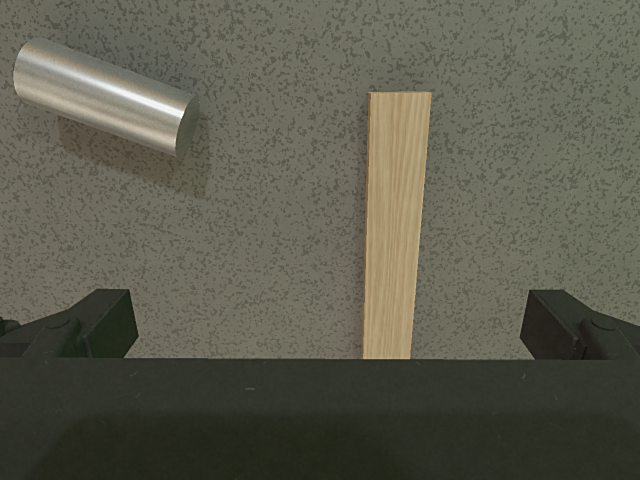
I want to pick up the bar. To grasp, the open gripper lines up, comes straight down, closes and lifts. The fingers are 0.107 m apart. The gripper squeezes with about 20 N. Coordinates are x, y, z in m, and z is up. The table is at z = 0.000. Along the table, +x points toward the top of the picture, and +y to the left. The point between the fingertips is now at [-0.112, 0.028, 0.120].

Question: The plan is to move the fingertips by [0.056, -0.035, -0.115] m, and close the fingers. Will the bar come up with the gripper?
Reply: Yes

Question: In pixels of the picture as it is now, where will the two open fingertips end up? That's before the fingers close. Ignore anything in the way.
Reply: [290, 83] and [514, 82]

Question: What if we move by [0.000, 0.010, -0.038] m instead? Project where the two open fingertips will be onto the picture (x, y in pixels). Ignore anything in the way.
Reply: [152, 256] and [451, 256]

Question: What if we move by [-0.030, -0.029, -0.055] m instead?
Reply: [268, 304] and [522, 305]

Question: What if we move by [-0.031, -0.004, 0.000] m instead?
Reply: [165, 401] and [518, 403]

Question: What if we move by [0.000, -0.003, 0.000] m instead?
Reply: [144, 314] and [533, 315]

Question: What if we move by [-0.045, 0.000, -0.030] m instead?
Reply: [187, 371] and [467, 372]
